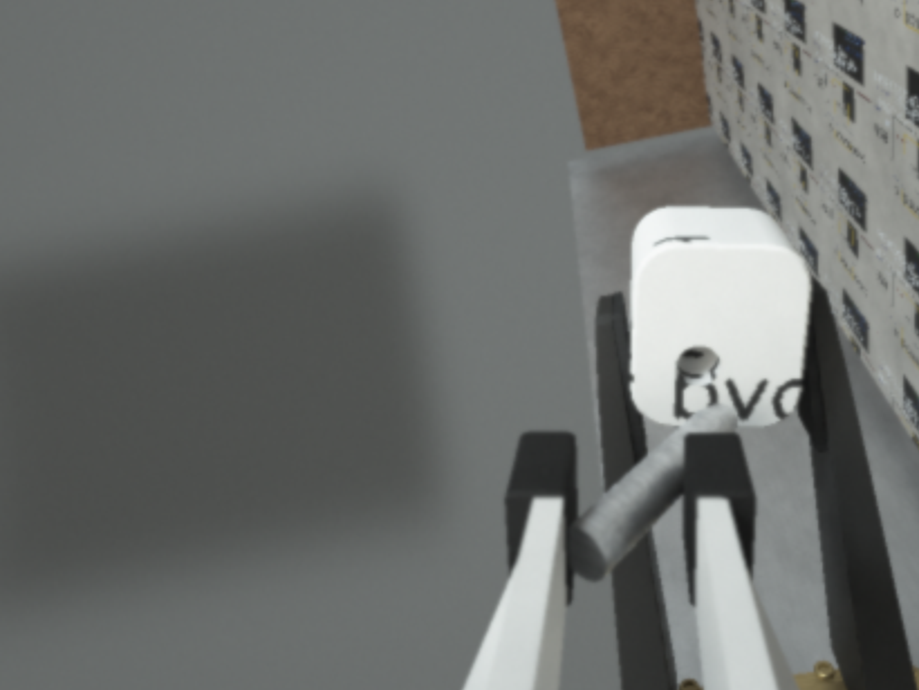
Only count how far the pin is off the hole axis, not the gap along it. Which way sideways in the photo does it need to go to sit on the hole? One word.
left
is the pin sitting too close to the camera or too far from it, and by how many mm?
too far from the camera, 6.2 mm
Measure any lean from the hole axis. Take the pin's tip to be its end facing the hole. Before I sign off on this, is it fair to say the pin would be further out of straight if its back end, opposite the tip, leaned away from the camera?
No
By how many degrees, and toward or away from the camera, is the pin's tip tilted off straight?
9.1 degrees, away from the camera.
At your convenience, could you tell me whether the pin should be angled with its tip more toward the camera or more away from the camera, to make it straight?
Toward
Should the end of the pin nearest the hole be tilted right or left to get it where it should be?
left
